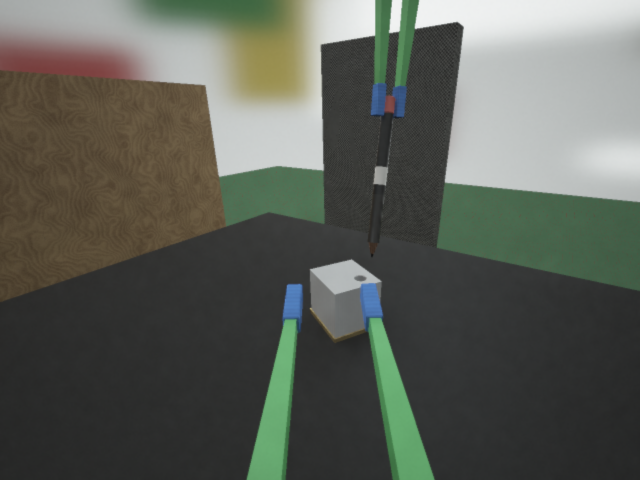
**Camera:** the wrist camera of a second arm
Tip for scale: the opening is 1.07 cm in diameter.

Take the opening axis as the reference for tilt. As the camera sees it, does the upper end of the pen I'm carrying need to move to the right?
No
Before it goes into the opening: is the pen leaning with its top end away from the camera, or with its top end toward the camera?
away
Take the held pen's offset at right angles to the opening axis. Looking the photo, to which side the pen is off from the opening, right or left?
Right
